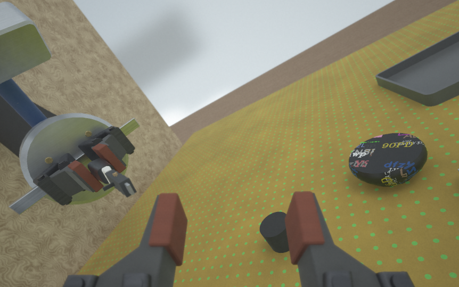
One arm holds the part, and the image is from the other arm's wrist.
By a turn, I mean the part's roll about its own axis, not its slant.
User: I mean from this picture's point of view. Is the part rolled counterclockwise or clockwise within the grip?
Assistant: Clockwise
